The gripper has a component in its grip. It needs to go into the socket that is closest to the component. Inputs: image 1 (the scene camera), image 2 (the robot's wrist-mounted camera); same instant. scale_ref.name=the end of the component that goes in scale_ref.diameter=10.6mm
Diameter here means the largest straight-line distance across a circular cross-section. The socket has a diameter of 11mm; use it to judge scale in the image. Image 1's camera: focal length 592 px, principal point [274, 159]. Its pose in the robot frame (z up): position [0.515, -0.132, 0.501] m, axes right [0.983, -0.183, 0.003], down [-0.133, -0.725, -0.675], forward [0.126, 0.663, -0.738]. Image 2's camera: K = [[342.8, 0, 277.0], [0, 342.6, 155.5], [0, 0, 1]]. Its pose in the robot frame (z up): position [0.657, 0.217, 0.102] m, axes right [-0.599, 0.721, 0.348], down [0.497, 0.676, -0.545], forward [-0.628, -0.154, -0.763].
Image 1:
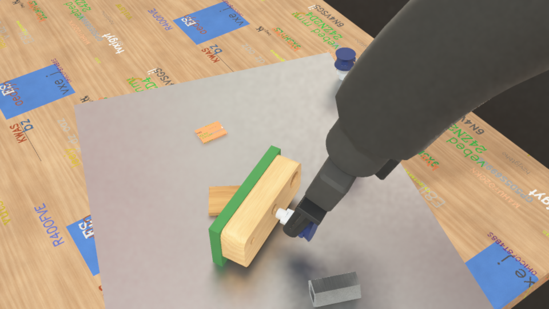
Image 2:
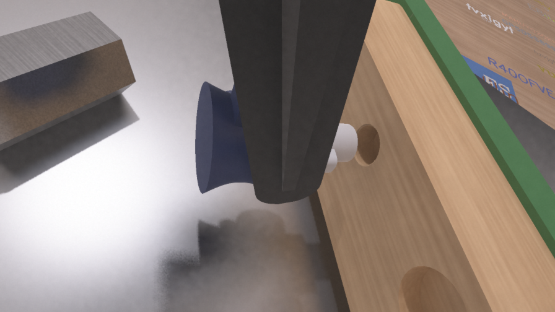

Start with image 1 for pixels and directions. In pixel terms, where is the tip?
[277, 212]

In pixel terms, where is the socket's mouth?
[274, 209]

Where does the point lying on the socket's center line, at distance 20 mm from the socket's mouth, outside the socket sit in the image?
[292, 216]

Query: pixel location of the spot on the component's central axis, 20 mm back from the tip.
[296, 221]

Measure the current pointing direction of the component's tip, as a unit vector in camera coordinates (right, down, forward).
[-0.88, -0.38, 0.29]

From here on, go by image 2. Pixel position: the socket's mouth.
[365, 145]

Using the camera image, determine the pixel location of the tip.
[347, 143]

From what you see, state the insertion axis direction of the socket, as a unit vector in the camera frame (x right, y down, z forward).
[0.92, 0.04, 0.39]

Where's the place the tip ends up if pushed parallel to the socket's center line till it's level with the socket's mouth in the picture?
[361, 144]

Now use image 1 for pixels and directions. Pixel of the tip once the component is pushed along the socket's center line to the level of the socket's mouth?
[273, 210]

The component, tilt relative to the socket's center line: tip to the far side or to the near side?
Near side

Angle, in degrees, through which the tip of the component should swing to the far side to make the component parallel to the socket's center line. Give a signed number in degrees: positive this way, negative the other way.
2

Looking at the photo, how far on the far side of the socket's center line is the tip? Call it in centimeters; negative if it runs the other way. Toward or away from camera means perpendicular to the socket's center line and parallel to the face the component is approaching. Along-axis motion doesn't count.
0.04

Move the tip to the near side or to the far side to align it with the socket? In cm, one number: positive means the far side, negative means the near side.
-0.04

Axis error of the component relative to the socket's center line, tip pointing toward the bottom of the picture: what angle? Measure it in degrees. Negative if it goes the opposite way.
-1

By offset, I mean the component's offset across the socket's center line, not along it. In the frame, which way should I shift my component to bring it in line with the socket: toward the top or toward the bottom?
top

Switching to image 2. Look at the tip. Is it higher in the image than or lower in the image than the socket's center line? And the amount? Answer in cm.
0.02 cm higher
